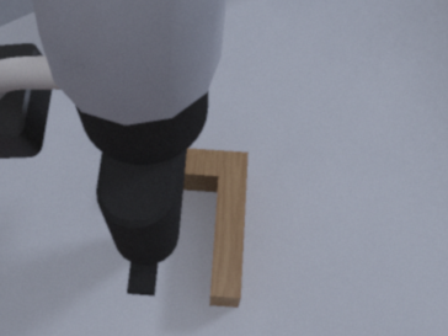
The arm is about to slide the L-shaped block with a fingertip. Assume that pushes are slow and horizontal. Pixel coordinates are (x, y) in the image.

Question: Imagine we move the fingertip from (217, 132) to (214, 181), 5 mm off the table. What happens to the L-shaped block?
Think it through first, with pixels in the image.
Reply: In the image, it goes mostly down.
The center of mass is at (212, 207). Projected to the push's height, it's at (212, 212).
The push's line passes through the center of mass.
Pushing down, through the center of mass, slides it with almost no turn.
Answer: It slides along with almost no turn.
